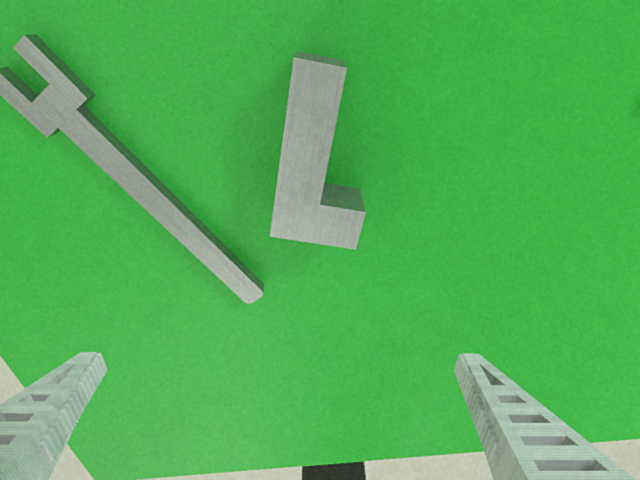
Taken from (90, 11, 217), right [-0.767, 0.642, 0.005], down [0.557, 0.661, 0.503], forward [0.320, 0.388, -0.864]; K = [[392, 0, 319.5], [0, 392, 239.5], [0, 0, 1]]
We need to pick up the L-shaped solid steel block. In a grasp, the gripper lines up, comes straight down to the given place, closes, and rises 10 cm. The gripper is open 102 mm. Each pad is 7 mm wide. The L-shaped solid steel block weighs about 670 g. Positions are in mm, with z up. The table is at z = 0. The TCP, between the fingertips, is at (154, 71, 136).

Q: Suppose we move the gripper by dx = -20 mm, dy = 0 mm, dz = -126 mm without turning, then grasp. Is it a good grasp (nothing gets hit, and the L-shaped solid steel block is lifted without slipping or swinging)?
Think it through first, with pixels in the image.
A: Open fingertips: (233, 168) and (418, 170)
Their height above the table: 10 mm
Way in: clear.
The fingers overlap it by 22 mm from their tips.
Width at the pads: 22 mm
Once gripped, the pads press on it head-on.
Weight: about 670 g
Center of mass: (312, 165), 6 mm horizontally from the middle of where it's gripped
The pads can hold that.
Answer: Yes

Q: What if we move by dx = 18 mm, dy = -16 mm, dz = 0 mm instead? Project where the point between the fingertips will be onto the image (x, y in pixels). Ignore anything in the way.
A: (198, 359)

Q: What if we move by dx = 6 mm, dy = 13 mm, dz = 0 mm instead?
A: (295, 394)

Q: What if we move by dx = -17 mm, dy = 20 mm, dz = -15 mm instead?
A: (362, 335)

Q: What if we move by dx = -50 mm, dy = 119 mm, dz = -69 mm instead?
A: (517, 338)
